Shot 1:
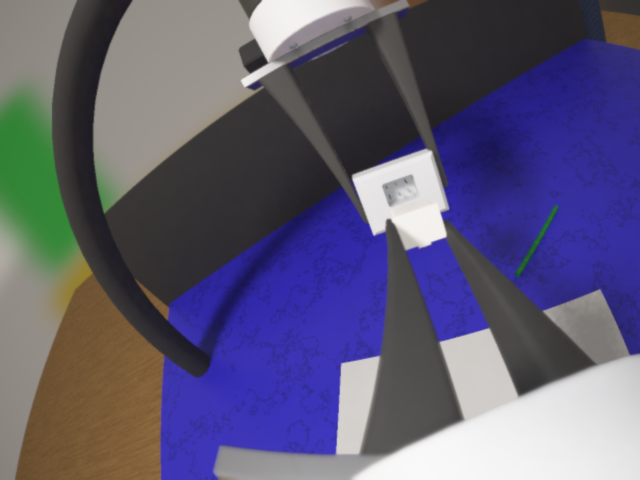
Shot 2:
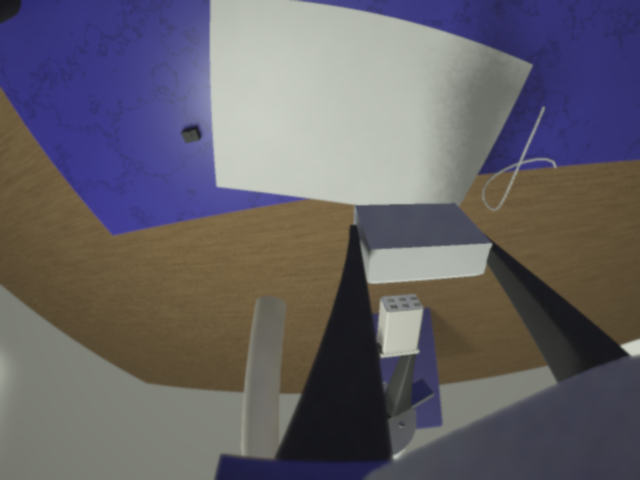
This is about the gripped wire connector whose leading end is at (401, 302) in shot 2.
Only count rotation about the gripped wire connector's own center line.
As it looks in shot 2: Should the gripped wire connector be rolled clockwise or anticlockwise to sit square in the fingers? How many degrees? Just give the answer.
Anticlockwise, 21°
